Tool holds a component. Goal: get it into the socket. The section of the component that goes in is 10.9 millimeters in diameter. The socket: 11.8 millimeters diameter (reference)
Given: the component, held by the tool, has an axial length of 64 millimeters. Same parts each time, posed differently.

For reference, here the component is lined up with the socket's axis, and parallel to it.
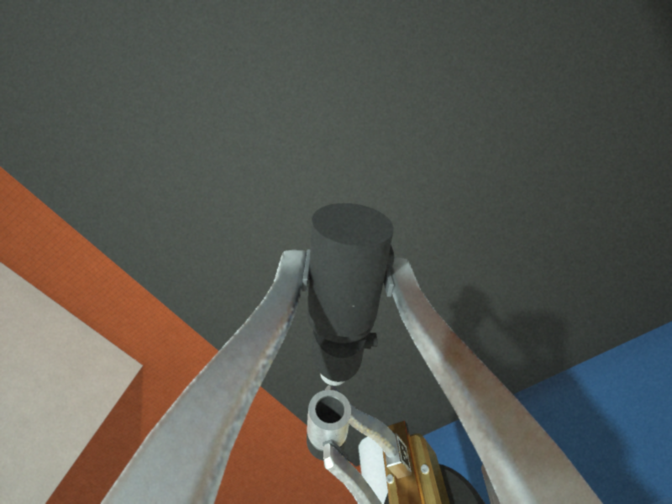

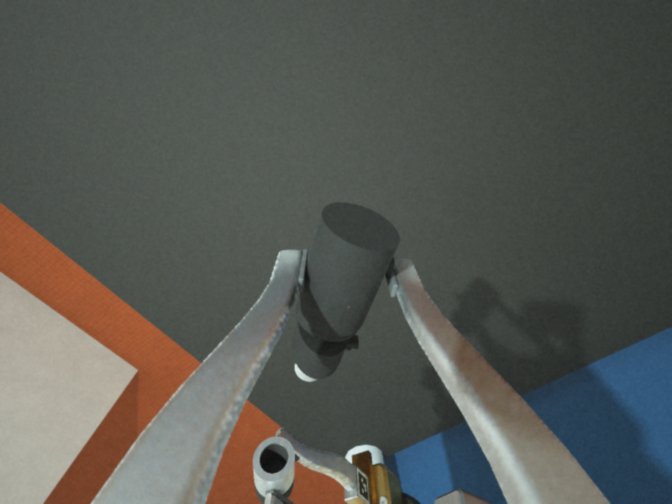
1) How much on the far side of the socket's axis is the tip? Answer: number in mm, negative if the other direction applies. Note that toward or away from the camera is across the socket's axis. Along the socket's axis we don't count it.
6.4

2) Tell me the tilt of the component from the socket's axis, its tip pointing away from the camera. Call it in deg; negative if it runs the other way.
2

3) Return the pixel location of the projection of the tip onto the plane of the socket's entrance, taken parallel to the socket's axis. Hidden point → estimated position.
x=304, y=440

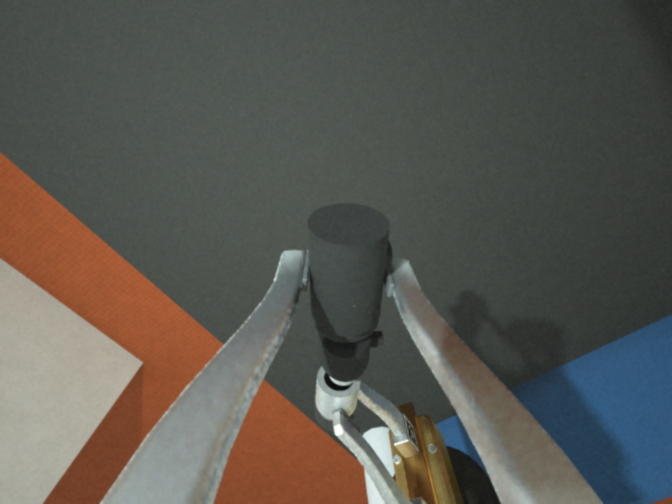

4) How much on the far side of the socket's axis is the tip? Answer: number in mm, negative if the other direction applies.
-4.6

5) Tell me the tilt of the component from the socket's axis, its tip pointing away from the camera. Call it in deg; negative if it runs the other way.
1

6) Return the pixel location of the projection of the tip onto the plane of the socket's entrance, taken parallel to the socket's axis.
x=341, y=387

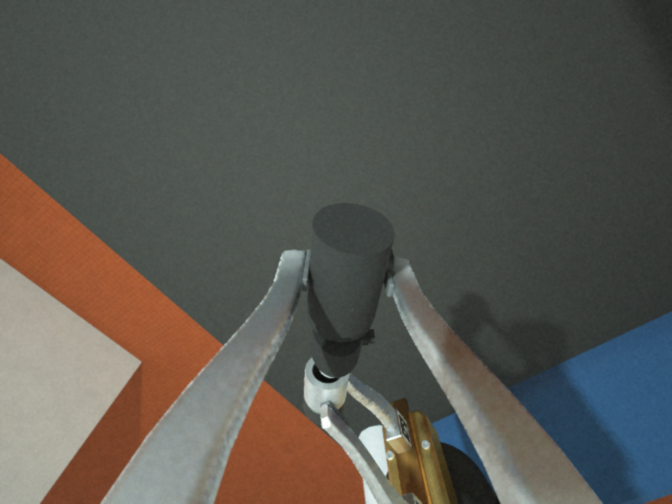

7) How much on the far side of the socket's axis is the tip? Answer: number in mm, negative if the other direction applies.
-1.0

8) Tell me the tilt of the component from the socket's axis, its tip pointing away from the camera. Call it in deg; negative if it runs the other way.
4

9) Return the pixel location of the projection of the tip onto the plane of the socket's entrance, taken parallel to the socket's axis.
x=331, y=372
